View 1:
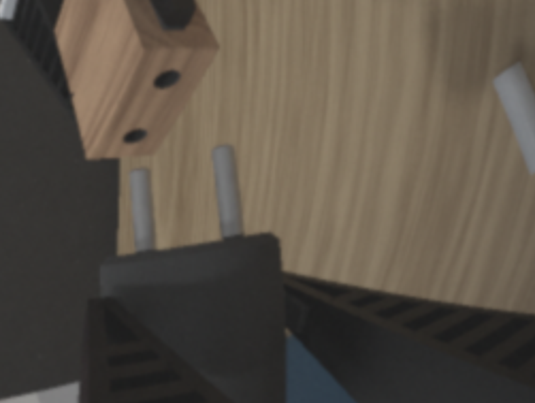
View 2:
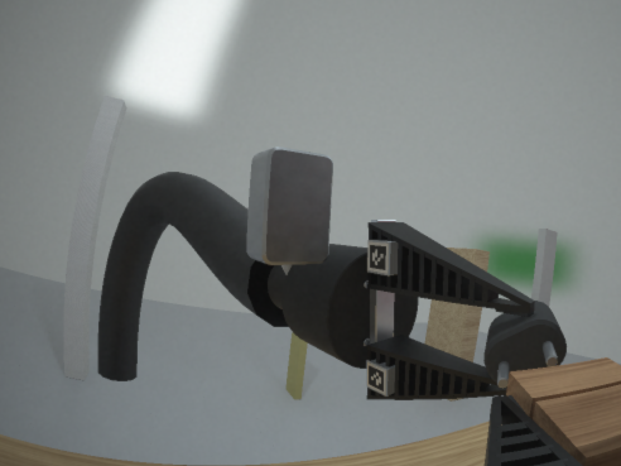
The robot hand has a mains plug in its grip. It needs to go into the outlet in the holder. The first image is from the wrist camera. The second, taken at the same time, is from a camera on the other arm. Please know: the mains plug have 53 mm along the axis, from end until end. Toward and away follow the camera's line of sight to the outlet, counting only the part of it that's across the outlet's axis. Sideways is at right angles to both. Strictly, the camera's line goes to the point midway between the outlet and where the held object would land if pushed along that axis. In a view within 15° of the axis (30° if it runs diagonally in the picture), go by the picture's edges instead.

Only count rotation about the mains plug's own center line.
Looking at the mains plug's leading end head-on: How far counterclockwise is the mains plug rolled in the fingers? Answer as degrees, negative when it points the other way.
+29

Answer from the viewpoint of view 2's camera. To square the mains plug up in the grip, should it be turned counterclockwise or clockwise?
clockwise
